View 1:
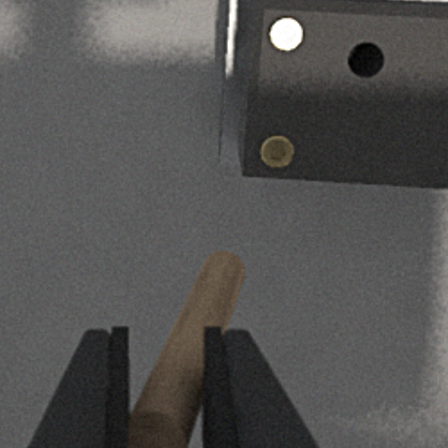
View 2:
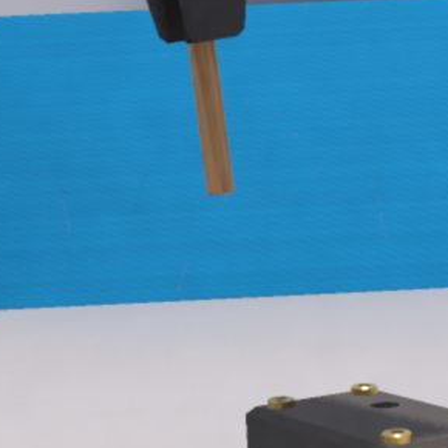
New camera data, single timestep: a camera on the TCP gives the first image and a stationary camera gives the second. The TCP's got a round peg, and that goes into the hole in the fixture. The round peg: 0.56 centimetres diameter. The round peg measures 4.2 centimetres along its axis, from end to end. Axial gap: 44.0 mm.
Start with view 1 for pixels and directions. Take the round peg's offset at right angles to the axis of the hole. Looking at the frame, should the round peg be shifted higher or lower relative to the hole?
Higher

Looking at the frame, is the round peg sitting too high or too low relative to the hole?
Too low

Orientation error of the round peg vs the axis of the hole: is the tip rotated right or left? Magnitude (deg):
9° right

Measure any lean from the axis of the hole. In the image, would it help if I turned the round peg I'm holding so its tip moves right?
No
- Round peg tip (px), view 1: (223, 271)
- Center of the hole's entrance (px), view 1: (366, 60)
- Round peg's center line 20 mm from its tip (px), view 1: (197, 335)
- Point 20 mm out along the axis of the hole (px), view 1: (389, 77)
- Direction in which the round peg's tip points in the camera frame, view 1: [0.22, -0.17, 0.96]
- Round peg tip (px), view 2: (221, 193)
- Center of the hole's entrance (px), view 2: (385, 405)
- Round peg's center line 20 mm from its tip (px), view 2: (208, 97)
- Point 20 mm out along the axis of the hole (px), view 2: (381, 307)
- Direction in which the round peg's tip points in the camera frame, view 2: [0.13, 0.99, -0.02]
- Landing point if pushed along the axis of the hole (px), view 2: (232, 403)
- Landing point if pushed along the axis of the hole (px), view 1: (217, 181)

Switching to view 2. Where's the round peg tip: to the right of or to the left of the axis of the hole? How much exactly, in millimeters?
31.4 mm left

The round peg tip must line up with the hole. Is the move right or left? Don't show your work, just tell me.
Right

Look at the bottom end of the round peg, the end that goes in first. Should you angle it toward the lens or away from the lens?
away

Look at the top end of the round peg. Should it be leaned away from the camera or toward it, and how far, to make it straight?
Toward the camera, 8 degrees
